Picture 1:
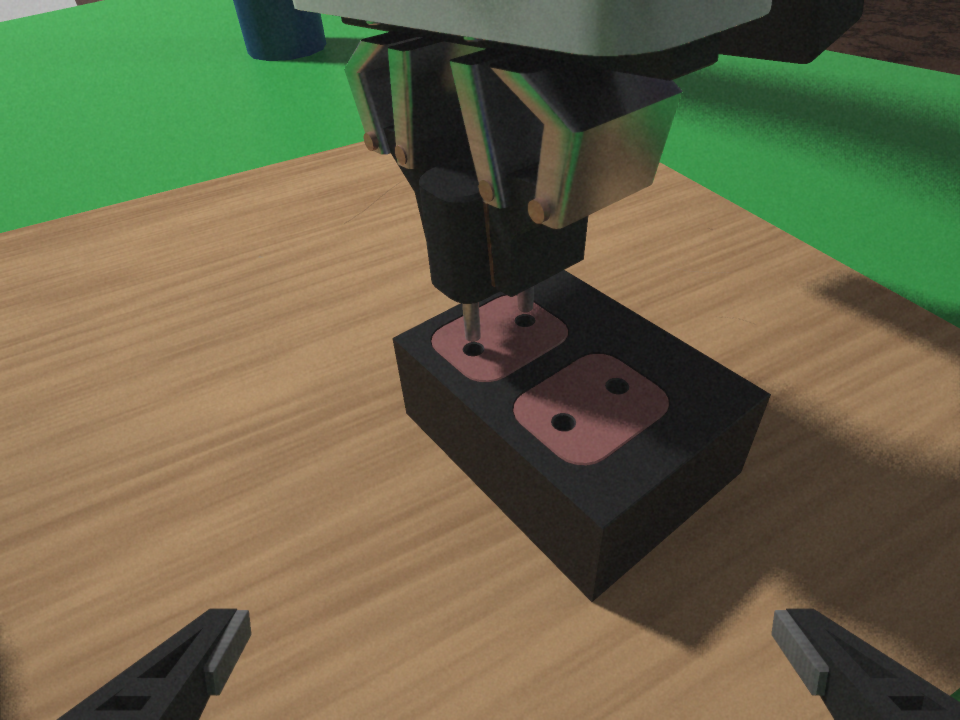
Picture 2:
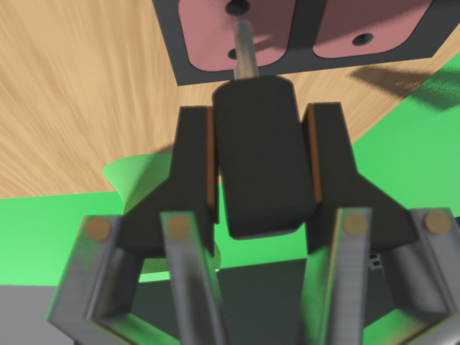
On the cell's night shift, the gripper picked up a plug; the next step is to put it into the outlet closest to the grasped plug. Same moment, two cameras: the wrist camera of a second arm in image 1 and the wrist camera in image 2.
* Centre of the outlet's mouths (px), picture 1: (499, 334)
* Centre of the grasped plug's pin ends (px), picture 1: (499, 323)
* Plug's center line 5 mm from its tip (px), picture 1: (499, 308)
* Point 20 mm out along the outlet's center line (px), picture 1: (497, 276)
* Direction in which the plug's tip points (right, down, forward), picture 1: [0.05, 0.73, 0.68]
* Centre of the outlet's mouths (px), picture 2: (237, 32)
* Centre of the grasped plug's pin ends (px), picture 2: (241, 47)
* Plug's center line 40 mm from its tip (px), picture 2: (263, 197)
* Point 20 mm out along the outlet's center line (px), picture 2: (247, 101)
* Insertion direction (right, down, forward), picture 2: [-0.11, -0.95, 0.30]
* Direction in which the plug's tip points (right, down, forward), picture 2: [-0.12, -0.95, 0.29]
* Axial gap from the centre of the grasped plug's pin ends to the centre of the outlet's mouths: 0.0045 m
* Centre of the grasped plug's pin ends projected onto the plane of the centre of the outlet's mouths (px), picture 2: (239, 32)
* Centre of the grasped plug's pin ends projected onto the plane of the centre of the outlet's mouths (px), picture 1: (500, 335)
